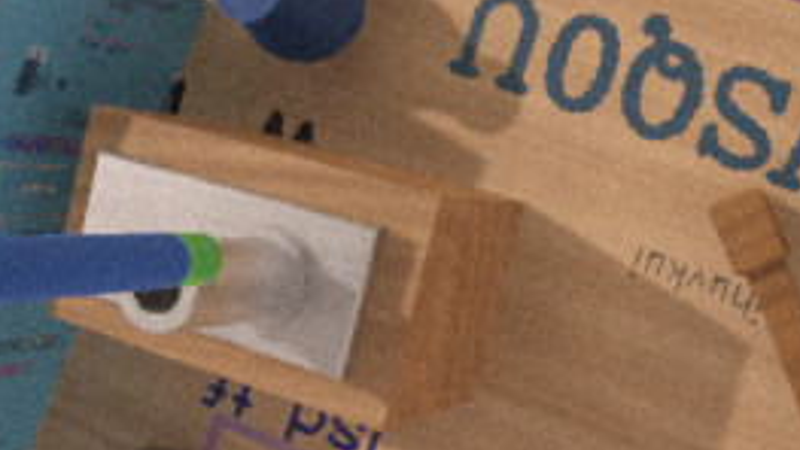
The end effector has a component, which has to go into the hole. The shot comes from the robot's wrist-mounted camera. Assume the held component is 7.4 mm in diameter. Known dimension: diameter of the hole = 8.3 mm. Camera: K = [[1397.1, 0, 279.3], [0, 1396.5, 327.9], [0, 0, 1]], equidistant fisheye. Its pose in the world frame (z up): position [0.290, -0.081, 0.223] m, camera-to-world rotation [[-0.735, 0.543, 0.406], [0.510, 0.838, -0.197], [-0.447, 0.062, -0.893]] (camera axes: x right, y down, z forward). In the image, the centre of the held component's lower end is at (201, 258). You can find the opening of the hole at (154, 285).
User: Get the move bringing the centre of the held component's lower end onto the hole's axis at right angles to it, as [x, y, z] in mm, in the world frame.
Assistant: [10.3, -2.1, 0.0]
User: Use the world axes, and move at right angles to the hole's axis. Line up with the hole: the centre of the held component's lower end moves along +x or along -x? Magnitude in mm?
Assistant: 10.3 mm +x
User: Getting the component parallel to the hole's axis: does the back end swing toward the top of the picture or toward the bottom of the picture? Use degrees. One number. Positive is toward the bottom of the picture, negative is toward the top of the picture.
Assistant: -0.5
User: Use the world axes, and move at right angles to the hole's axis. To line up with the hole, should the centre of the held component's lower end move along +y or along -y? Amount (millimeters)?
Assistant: 2.1 mm -y
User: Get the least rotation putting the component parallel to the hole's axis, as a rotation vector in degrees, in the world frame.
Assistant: [2, 3, 0]
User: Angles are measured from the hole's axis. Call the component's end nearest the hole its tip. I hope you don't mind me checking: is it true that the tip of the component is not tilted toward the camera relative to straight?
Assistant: Yes
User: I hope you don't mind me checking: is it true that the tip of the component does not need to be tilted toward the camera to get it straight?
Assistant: No
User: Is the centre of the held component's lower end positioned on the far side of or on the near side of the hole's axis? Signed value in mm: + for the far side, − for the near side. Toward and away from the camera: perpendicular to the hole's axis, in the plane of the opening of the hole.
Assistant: -9.9
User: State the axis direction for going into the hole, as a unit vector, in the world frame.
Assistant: [0.00, 0.00, -1.00]
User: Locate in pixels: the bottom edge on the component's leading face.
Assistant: (202, 277)
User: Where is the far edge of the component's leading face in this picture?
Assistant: (184, 259)
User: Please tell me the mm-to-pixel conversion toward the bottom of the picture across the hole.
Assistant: 6.9
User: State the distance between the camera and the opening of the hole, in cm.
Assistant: 20.3 cm
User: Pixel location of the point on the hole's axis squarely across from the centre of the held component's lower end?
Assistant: (143, 286)
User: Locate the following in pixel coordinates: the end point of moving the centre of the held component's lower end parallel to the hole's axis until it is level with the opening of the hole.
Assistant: (212, 258)
